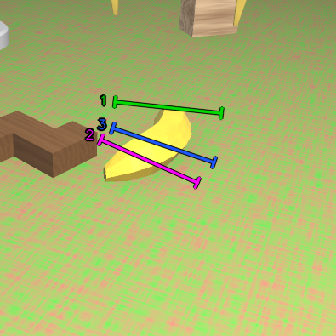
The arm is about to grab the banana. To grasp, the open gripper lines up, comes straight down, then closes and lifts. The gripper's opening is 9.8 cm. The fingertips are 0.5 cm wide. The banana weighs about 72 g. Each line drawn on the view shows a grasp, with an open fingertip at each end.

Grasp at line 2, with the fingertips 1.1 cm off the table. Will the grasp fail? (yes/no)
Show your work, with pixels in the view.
Open fingertips: (100, 139) and (197, 182)
Way in: clear.
The fingers overlap it by 1.8 cm from their tips.
Width at the pads: 3.2 cm
Once gripped, the pads press on it head-on.
Weight: about 72 g
Center of mass: (159, 139), 3.1 cm horizontally from the middle of where it's gripped
The pads can hold that.
Answer: no
